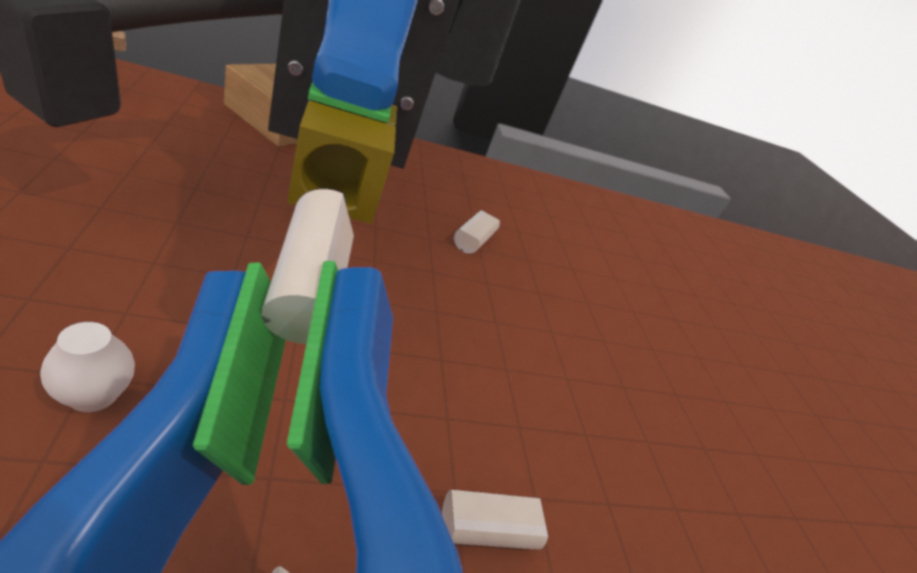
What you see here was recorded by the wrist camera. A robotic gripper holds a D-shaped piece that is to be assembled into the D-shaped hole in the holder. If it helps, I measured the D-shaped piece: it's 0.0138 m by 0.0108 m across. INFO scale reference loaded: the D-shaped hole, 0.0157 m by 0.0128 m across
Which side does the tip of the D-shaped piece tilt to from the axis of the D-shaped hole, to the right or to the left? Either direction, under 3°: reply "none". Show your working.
Tip at (329, 216)
20 mm back along its center line: (311, 287)
If it were straight, that would be at (316, 281)
The difference has a component of 3.7 px to the left
At about 5.7 px/mm, that's 3.7 / 5.7 = 0.6 mm
Its back end leans asin(0.6 / 20) = 2° that way, so its tip points to the right
Answer: none
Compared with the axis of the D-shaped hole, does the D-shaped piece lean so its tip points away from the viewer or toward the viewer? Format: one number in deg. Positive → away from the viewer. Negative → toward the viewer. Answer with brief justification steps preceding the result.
If it were straight, the D-shaped piece would be seen about 37° from end-on
It's seen about 42° from end-on
Its back end leans 42 - 37 = 5° away from the viewer, so its tip points toward the viewer
Answer: -5
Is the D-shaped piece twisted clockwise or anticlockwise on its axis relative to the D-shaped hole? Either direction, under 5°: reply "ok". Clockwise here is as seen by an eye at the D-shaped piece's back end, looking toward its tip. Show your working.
Across its tip, its midline runs from (304, 216) to (355, 215)
Matched to the D-shaped hole, that would run from (303, 209) to (355, 222)
So it's rolled about 23° anticlockwise
Answer: anticlockwise
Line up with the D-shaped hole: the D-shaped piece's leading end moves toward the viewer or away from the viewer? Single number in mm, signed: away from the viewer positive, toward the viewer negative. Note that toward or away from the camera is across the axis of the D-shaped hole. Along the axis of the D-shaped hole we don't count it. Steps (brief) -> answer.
Tip at (329, 216), D-shaped hole at (338, 178)
Gap along the axis ≈ 8.5 mm
Pushed straight in, it lands at (334, 193)
Its miss has a component of 15.0 px away from the viewer
Scale that way ≈ 3.86 px/mm
Offset = 15.0 / 3.86 = 3.9 mm
Answer: -3.9
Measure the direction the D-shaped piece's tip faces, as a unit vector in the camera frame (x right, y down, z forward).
[0.00, -0.74, 0.67]
